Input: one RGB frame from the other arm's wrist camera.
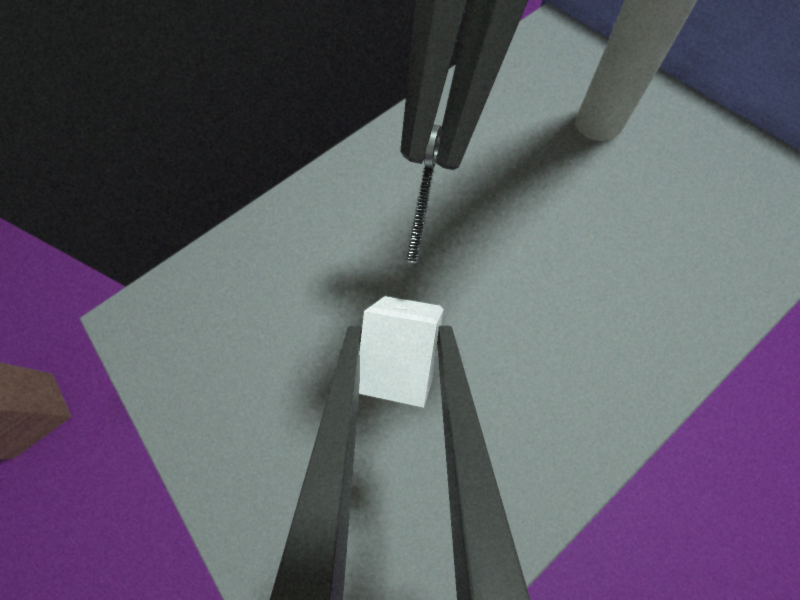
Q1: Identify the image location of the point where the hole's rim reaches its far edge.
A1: [400, 307]

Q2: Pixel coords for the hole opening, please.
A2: [400, 308]

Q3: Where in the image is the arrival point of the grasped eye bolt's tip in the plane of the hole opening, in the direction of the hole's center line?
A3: [404, 310]

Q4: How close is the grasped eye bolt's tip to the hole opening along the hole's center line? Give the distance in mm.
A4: 17 mm

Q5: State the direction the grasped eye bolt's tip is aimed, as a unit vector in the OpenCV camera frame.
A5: [-0.17, 0.92, 0.35]

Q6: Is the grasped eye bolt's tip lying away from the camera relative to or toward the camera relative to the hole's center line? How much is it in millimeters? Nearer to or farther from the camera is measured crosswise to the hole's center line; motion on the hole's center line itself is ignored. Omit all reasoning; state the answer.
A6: toward, 1 mm

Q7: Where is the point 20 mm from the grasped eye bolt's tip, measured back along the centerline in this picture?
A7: [423, 199]

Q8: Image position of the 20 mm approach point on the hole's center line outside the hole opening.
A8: [407, 250]

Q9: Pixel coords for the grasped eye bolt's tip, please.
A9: [411, 261]

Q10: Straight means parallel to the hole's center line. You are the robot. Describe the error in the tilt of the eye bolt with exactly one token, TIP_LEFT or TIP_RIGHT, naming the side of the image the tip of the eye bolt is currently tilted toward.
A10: TIP_LEFT

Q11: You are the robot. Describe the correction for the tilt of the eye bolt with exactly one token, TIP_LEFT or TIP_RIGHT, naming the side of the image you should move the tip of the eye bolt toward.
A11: TIP_RIGHT

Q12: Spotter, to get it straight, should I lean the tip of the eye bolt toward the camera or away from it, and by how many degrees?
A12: Toward the camera, 8.2°
